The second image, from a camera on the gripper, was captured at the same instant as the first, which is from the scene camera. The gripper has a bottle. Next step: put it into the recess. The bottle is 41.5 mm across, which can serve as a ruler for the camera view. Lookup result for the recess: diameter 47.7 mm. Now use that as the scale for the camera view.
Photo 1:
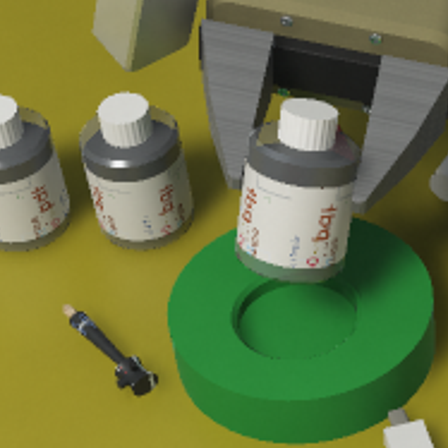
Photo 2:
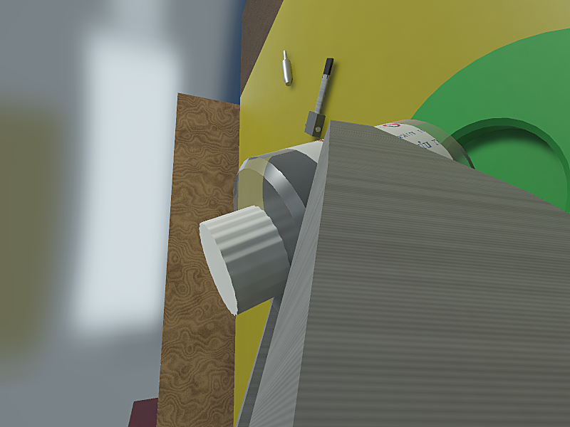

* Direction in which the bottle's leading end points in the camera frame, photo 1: [-0.18, 0.84, 0.51]
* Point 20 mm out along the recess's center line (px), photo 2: (430, 192)
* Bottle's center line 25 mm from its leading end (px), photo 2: (349, 215)
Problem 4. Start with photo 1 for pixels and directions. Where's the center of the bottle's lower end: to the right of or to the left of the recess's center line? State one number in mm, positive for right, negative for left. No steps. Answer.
-0.2
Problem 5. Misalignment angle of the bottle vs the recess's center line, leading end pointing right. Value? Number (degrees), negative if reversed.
-14.3
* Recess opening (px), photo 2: (474, 197)
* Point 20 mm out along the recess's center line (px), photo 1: (291, 275)
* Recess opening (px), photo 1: (296, 312)
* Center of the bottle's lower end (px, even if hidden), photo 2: (412, 189)
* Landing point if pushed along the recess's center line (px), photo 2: (475, 197)
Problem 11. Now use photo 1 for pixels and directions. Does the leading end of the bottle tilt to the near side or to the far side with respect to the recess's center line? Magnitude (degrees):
16.6° to the near side
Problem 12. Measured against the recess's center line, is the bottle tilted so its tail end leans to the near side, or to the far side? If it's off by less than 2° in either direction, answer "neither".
Far side
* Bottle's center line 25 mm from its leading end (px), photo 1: (297, 201)
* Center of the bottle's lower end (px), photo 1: (289, 261)
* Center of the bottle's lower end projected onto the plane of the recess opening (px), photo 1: (296, 311)
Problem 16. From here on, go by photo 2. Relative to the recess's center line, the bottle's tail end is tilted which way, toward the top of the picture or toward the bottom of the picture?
Down
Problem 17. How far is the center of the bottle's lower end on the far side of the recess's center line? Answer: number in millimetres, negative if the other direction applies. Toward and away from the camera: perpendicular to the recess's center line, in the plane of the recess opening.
-0.3
